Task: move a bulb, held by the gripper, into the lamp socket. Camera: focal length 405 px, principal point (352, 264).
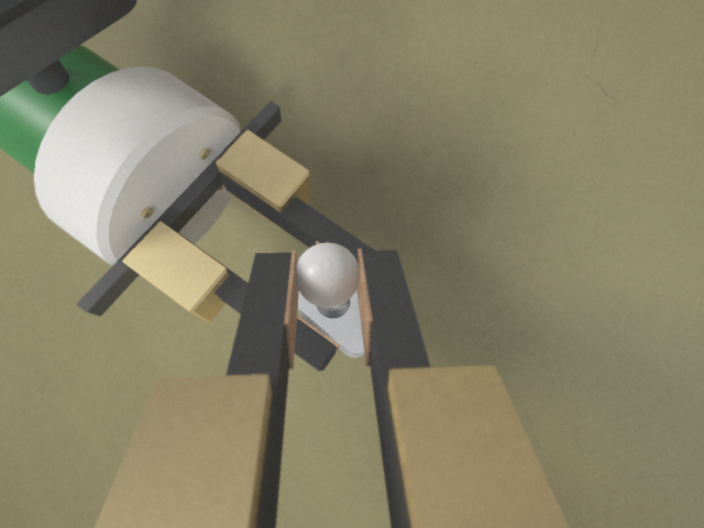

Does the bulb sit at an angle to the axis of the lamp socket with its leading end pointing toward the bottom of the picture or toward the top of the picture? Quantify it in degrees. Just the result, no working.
0°
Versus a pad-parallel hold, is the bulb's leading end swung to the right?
yes
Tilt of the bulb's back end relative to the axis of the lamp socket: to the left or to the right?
left
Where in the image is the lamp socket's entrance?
(333, 301)
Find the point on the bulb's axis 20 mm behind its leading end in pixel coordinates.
(329, 279)
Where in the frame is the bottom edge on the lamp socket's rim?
(332, 318)
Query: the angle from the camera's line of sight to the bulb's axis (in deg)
15°
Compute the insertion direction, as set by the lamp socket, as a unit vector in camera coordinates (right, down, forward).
[-0.05, 0.32, 0.95]
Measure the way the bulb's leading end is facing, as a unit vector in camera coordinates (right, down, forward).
[0.04, 0.32, 0.95]
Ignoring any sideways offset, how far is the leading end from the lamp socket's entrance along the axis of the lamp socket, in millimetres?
Hard to tell when looking along the axis: probably 2 to 19 mm. A side view would help.
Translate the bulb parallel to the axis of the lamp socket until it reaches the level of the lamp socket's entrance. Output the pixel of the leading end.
(333, 301)
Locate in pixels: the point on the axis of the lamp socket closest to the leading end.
(333, 294)
